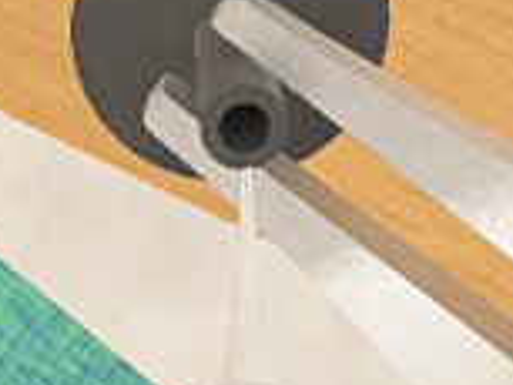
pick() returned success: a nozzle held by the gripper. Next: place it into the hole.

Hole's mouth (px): (244, 128)
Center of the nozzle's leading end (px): (247, 170)
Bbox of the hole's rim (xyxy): [218, 103, 270, 153]
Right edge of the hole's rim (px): (270, 123)
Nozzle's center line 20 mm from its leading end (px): (246, 249)
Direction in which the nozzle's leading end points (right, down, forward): [0.13, -0.60, 0.79]
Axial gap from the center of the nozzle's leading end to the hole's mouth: 1 mm
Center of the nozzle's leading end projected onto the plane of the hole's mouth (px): (247, 168)
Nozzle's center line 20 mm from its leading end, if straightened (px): (255, 220)
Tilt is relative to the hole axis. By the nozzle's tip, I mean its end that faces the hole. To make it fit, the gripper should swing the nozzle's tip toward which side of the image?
Left
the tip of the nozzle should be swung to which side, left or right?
left
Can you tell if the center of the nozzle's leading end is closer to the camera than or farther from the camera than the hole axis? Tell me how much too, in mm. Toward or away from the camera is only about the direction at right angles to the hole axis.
6 mm farther
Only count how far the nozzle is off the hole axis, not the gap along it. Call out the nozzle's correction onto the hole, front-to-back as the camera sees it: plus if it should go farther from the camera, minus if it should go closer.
-6 mm
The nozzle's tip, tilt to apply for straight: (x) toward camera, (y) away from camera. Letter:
y
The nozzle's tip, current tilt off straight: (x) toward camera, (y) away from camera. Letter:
x
